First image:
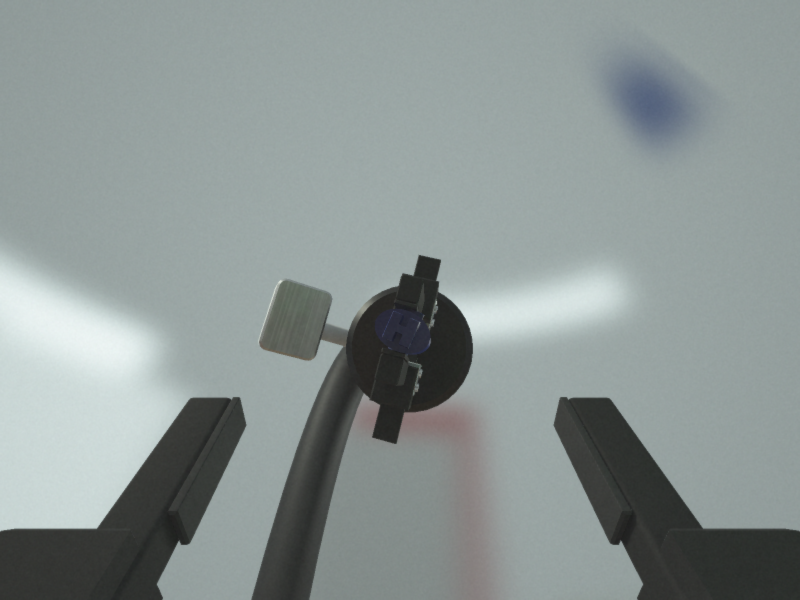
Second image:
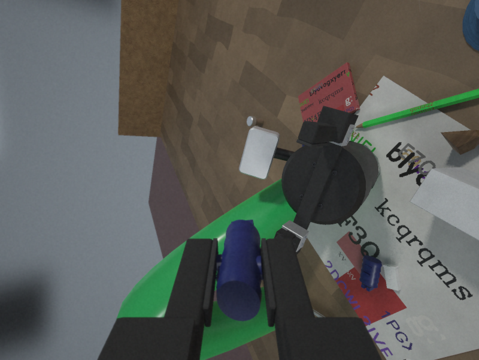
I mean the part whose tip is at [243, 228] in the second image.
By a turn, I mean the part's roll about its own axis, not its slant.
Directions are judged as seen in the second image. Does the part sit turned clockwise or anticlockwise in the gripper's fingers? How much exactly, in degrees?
10 degrees anticlockwise

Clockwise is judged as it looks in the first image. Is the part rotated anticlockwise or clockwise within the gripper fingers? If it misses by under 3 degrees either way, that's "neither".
clockwise

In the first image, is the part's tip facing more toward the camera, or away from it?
toward

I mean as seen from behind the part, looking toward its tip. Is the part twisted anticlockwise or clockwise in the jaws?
anticlockwise
